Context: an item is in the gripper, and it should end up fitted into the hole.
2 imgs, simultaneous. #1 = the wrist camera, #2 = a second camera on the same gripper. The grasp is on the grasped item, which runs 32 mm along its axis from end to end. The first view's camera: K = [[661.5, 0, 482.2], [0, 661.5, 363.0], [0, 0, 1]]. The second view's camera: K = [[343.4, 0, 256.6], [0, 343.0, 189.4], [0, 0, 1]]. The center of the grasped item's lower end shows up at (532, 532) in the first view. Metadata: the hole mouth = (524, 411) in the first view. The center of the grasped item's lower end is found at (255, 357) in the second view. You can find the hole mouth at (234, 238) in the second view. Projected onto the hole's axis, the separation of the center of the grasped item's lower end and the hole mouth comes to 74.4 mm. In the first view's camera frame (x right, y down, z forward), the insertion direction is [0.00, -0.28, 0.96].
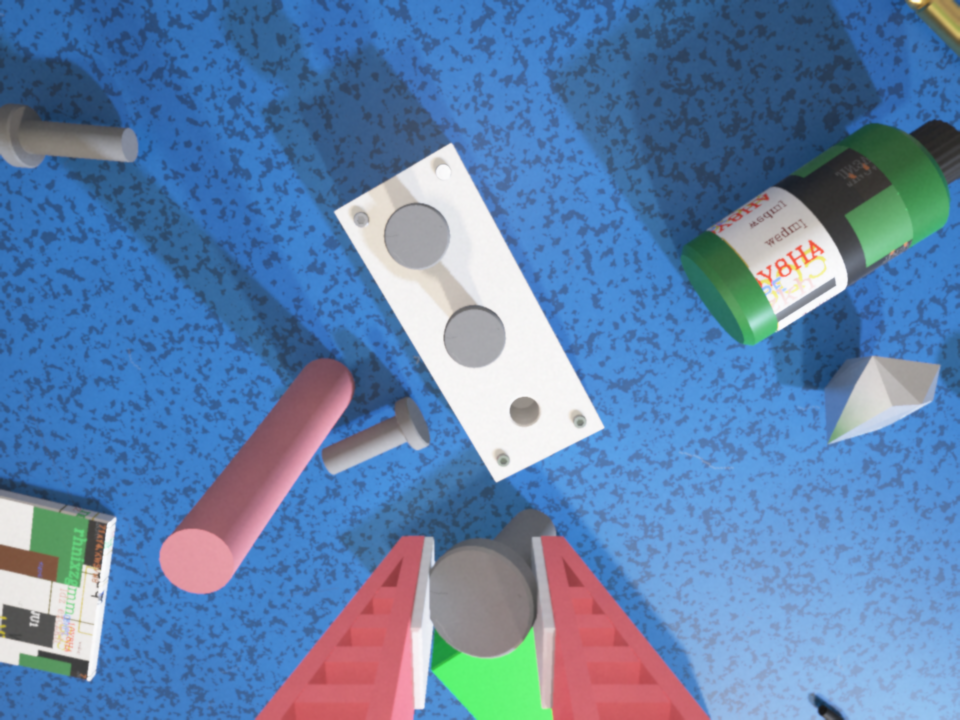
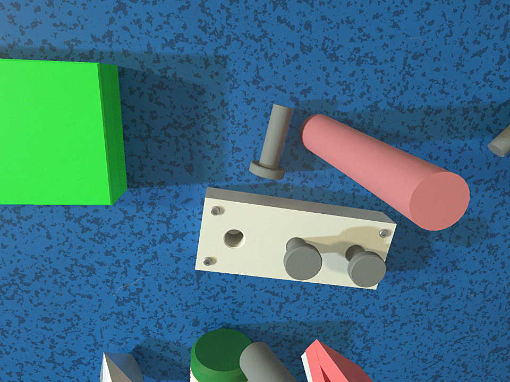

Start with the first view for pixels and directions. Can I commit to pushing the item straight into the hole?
No. Tilt the item's back end 17 degrees right and 14 degrees farther from the camera, pivoting on its tip. Shift the item 2 mm right and 3 mm farther from the camera. Then push it straight in.
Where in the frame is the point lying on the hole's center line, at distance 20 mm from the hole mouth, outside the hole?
(528, 436)
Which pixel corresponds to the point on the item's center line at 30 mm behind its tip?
(481, 597)
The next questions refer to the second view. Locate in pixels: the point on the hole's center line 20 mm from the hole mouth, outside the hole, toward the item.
(235, 259)
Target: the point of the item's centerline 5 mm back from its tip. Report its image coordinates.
(263, 369)
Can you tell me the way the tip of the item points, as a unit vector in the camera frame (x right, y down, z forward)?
[-0.42, -0.14, 0.90]
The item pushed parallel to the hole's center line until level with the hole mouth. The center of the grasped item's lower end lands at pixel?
(242, 237)
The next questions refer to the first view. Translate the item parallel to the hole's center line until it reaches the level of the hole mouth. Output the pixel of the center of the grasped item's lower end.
(514, 402)
